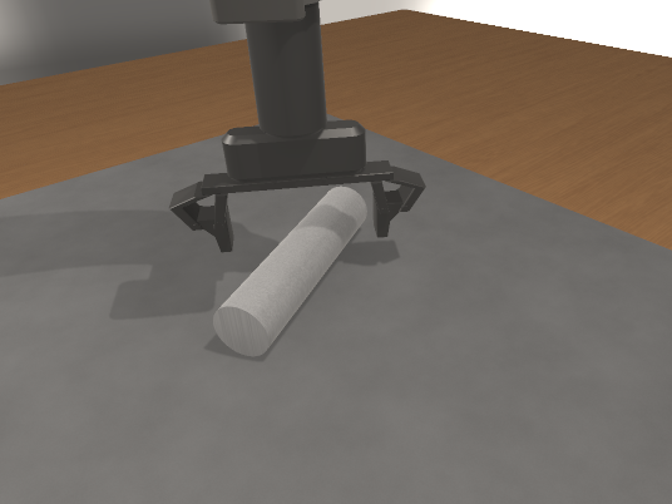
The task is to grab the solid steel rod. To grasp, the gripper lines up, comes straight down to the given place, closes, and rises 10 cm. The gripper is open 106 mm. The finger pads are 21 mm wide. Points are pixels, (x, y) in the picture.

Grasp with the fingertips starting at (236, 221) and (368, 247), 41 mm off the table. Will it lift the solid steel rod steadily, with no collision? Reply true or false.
false
